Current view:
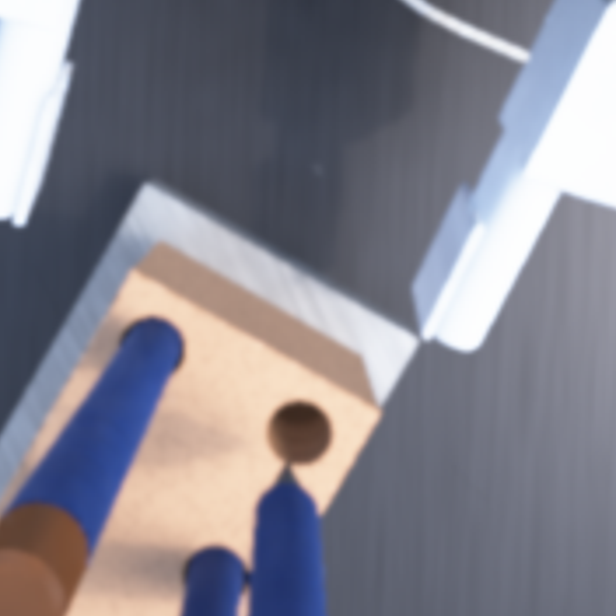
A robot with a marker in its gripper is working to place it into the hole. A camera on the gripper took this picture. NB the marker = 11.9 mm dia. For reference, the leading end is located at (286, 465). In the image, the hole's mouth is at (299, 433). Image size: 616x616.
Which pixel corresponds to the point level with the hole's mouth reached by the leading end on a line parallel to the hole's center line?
(286, 448)
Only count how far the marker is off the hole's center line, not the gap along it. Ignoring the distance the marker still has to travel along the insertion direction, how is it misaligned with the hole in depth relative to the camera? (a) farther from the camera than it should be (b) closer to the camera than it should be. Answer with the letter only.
a
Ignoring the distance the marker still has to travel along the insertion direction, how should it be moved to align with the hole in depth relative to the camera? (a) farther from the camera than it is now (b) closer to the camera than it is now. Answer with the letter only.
b
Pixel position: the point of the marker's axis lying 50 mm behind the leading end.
(286, 585)
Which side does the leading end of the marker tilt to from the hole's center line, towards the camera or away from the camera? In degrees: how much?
Towards, 2 degrees
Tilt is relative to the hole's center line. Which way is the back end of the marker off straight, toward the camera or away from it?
Away from the camera, by 2°.
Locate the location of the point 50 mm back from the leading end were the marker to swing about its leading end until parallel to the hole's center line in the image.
(287, 573)
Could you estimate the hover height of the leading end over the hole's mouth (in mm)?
10.5 mm
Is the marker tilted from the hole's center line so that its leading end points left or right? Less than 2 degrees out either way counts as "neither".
neither
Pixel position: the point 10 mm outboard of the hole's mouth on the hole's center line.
(300, 448)
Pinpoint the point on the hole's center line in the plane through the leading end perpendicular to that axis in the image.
(300, 448)
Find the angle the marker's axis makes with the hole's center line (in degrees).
2 degrees
